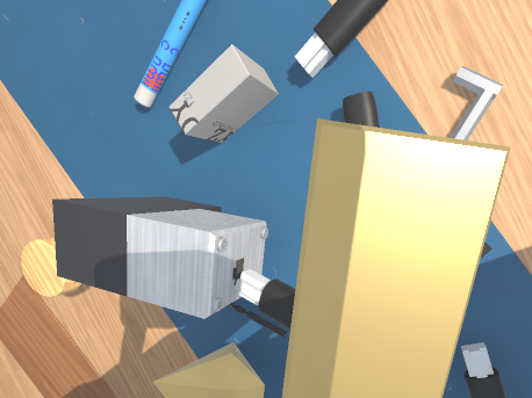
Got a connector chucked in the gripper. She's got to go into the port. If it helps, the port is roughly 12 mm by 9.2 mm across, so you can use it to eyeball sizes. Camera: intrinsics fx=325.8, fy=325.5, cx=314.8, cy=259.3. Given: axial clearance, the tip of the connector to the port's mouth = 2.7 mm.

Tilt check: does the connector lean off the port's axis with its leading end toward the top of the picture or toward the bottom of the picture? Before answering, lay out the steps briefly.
Leading end at [242, 280]
20 mm back along its center line: [276, 299]
If it were straight, that would be at [280, 290]
The difference has a component of 10.0 px toward the bottom of the picture
At about 2.18 px/mm, that's 10.0 / 2.18 = 4.6 mm
Its tail end leans asin(4.6 / 20) = 13° that way, so its leading end points toward the top of the picture
Answer: Up
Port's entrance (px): [239, 271]
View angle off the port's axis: 62°
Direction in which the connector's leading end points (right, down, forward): [-0.85, -0.41, 0.33]
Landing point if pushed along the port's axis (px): [237, 279]
